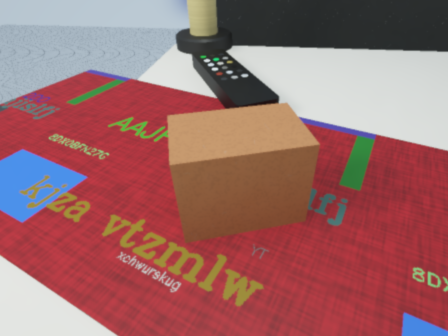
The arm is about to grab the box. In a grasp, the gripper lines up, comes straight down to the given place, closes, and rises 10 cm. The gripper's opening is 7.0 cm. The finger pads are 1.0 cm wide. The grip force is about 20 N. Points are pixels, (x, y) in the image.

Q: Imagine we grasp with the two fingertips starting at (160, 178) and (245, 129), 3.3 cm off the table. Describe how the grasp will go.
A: It slips out as the fingers close.
